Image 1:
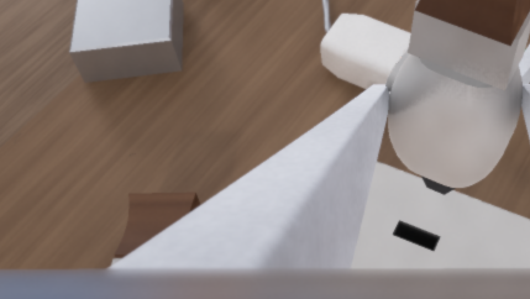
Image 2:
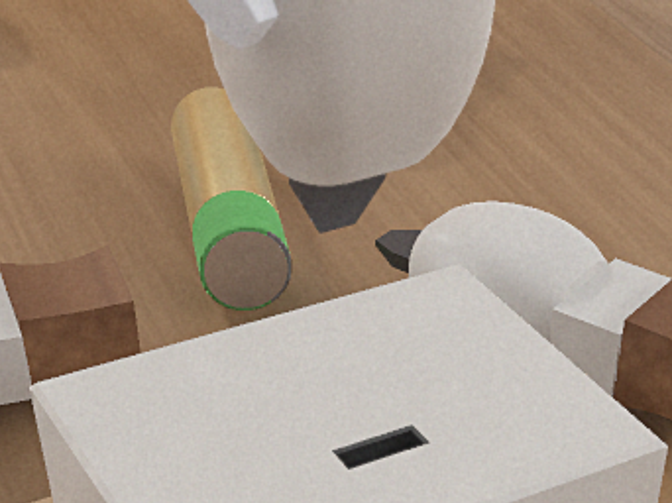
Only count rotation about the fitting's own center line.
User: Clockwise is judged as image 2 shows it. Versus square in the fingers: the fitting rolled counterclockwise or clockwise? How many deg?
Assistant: 22° clockwise
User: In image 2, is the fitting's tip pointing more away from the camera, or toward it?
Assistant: Away
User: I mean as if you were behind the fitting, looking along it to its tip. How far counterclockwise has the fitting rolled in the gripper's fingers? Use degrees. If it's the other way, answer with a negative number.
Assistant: -22
